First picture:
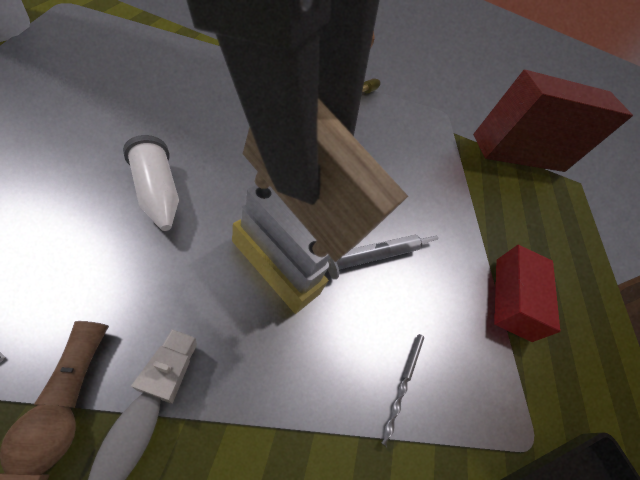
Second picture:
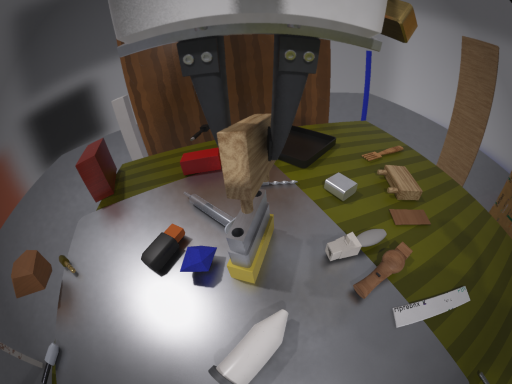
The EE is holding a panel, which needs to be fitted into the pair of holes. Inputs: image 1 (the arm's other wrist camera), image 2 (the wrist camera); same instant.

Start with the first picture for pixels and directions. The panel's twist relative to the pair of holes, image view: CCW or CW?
CCW
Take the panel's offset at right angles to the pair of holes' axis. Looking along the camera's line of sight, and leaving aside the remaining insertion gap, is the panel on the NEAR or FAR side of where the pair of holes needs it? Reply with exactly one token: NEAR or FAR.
NEAR
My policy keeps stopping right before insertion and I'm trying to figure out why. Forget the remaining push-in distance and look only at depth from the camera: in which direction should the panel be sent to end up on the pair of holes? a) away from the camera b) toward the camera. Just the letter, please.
a
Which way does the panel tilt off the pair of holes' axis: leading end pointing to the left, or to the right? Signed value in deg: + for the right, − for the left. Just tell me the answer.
-8
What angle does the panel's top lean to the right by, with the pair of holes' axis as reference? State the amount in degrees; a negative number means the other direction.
8
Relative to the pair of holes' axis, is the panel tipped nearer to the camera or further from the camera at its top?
Nearer
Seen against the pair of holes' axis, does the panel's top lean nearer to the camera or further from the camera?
Nearer
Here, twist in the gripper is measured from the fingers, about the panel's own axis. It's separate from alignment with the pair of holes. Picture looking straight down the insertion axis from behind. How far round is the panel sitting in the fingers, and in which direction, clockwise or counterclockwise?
18° clockwise
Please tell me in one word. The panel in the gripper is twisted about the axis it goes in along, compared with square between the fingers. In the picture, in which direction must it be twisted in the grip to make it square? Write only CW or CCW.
CCW
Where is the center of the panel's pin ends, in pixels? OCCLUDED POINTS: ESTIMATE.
(290, 216)
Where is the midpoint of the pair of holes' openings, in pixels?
(289, 219)
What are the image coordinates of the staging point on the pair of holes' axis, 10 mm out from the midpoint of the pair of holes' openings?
(292, 207)
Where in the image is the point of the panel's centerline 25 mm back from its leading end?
(308, 185)
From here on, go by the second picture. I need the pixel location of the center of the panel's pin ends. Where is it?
(257, 193)
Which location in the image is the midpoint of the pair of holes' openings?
(248, 211)
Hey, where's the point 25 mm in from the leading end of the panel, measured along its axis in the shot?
(254, 162)
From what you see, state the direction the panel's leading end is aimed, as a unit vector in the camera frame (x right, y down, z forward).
[0.08, 0.86, 0.50]
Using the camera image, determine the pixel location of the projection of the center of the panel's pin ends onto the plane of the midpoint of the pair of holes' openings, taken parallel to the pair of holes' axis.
(258, 207)
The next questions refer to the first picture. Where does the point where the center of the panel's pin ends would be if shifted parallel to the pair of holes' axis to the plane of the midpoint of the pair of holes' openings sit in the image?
(285, 232)
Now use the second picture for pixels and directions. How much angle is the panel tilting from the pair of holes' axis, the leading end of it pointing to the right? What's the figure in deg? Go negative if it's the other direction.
-1
